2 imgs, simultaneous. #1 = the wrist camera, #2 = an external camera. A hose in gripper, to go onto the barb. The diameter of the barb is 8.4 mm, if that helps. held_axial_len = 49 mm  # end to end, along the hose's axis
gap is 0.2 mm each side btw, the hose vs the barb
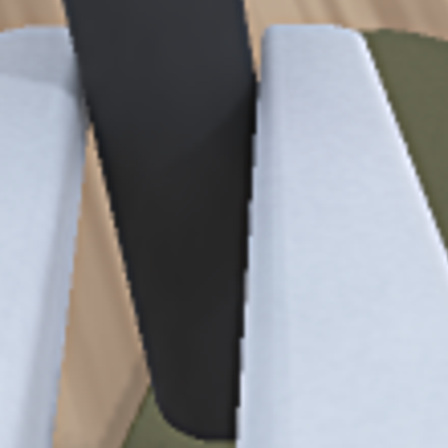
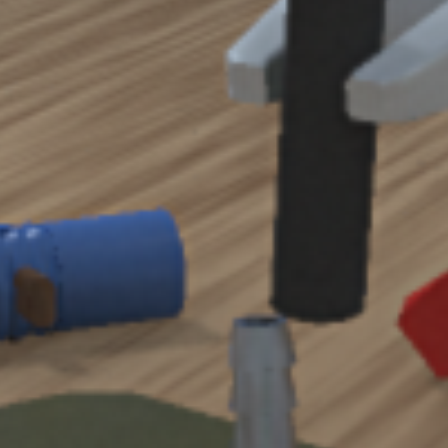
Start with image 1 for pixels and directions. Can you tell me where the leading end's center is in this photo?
[231, 384]

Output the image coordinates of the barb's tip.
[332, 391]

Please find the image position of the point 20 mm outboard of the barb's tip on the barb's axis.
[349, 217]

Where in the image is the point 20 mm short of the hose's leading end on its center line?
[192, 191]

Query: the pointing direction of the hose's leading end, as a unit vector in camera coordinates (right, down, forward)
[0.10, 0.74, 0.67]

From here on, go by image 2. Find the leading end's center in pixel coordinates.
[317, 307]

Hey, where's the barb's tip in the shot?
[260, 320]

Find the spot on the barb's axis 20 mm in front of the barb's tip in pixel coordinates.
[254, 156]

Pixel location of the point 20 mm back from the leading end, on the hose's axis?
[327, 147]

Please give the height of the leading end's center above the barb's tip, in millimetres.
2.1

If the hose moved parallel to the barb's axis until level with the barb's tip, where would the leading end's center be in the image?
[317, 324]

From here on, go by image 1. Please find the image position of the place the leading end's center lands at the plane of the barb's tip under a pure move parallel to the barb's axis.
[230, 401]

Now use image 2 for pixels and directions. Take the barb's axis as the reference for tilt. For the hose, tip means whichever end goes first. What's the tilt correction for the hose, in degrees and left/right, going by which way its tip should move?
5° right

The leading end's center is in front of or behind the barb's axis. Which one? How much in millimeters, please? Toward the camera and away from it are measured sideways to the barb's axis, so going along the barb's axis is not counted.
3.5 mm in front

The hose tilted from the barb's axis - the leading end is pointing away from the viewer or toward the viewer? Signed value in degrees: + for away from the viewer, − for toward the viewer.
9
